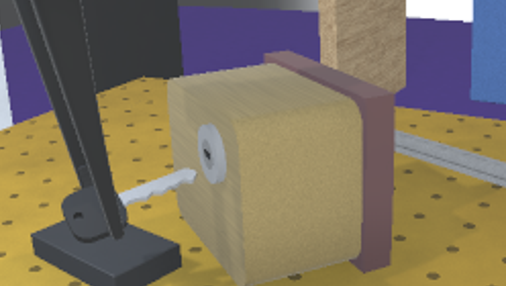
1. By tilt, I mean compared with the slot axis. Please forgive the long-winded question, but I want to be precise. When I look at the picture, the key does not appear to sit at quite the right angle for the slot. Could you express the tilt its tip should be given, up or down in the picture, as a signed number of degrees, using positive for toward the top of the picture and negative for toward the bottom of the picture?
-10°
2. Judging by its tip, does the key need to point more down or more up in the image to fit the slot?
down
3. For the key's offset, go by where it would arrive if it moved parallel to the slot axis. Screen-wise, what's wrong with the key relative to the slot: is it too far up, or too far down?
It's too far down on the screen.
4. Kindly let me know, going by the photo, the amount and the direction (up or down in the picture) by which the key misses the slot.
Down, 6.7 mm
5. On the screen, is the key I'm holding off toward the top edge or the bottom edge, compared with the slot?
bottom
